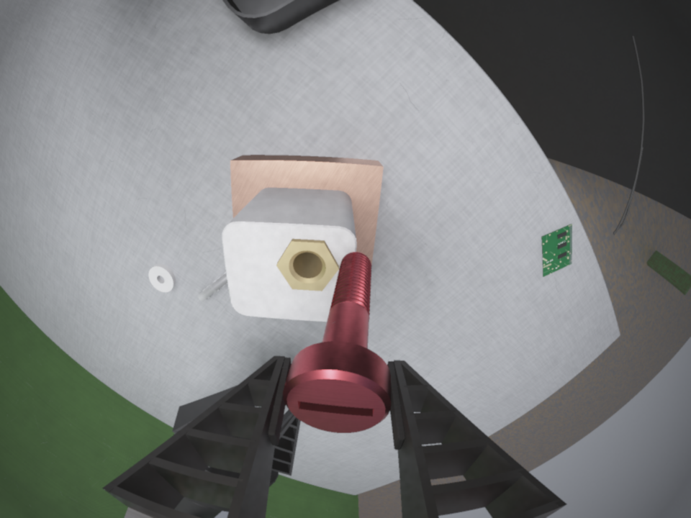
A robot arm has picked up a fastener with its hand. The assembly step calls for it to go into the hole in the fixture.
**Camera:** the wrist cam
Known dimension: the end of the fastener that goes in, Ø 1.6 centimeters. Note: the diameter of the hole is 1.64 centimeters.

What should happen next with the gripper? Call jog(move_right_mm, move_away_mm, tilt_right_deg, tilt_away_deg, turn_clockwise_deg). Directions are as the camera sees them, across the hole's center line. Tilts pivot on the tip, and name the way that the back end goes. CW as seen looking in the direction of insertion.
jog(-25.4, 8.8, 6, 0, 0)
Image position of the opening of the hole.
[307, 267]
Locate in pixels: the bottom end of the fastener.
[356, 265]
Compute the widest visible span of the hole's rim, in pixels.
30
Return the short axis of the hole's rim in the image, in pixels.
26
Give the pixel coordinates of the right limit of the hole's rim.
[322, 268]
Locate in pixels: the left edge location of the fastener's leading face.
[341, 263]
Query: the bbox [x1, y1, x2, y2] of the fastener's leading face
[341, 252, 370, 277]
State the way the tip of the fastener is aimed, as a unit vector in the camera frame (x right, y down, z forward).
[0.10, -0.46, 0.88]
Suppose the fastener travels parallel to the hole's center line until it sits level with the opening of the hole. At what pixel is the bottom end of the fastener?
[355, 255]
